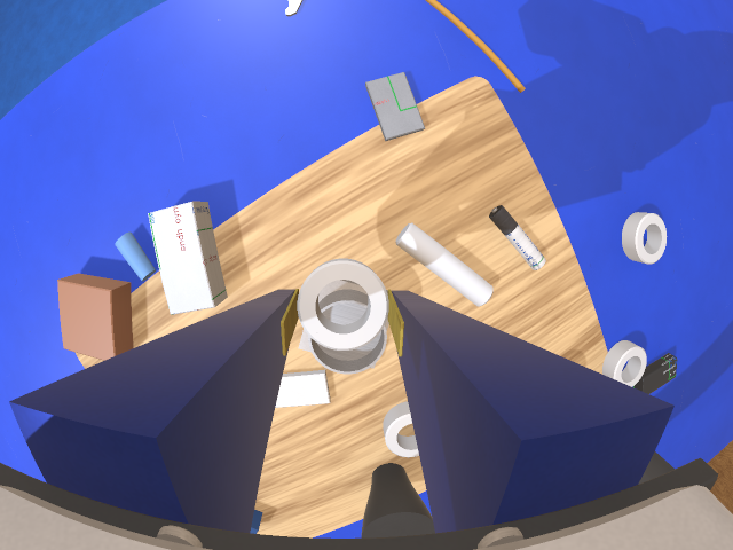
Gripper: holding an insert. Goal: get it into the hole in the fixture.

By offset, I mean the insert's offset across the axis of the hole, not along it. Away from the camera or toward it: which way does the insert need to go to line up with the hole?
away
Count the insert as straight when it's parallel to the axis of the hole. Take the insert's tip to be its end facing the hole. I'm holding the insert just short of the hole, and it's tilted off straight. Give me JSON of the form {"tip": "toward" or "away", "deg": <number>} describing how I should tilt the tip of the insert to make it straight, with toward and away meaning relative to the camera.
{"tip": "toward", "deg": 5}
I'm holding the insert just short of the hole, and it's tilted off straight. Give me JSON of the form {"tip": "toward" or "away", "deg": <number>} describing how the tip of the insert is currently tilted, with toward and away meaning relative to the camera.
{"tip": "away", "deg": 5}
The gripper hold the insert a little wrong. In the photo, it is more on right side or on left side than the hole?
Left side
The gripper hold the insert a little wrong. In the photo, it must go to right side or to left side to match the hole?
Right side
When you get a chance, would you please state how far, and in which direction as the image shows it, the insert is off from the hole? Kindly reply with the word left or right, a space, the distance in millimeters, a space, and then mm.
left 2 mm
